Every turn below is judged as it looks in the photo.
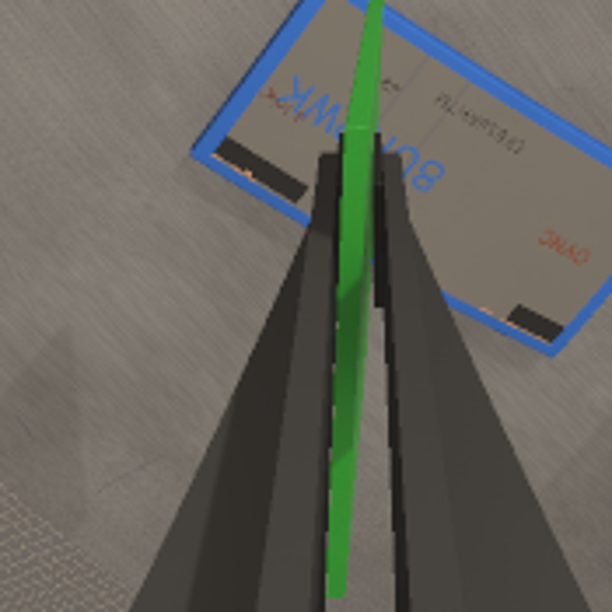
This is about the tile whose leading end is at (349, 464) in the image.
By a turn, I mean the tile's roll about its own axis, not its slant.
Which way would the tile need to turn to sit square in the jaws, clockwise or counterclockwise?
Counterclockwise
